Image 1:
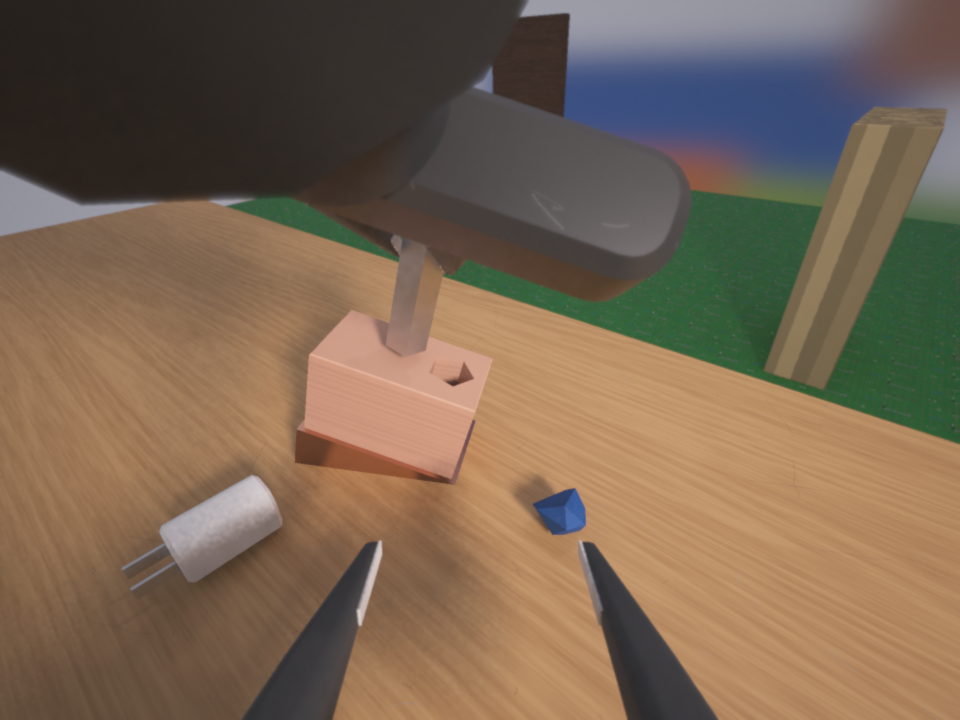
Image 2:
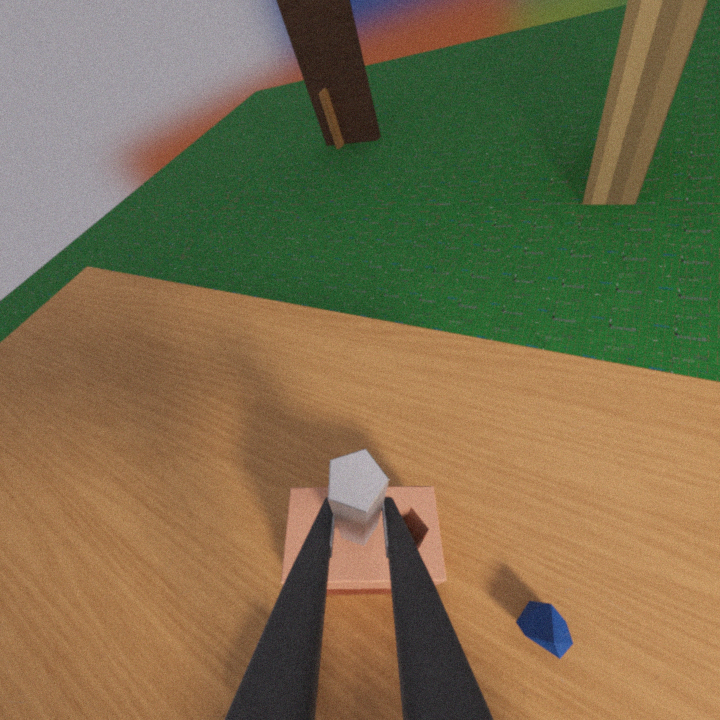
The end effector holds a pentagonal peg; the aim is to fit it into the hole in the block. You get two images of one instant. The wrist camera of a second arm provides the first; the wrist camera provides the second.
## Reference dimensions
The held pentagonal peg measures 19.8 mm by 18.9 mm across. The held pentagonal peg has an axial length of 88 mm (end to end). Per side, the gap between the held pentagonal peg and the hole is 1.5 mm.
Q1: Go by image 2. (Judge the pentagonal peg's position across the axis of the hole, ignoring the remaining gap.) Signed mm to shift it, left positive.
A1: -26 mm

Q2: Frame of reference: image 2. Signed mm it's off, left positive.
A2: 26 mm

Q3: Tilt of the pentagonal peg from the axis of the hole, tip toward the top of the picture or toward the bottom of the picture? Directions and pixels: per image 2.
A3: up

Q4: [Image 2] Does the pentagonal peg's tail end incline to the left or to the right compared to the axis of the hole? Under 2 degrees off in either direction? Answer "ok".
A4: ok
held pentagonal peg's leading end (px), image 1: x=406, y=344
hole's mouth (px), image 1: x=451, y=370
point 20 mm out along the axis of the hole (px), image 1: x=460, y=339
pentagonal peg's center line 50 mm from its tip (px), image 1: x=423, y=256
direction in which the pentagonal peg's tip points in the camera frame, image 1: [-0.24, 0.75, 0.61]
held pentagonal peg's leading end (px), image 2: x=357, y=525
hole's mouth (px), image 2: x=406, y=529
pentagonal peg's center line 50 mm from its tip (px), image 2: x=357, y=504
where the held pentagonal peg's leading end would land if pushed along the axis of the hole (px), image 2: x=357, y=527
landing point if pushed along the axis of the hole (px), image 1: x=404, y=352
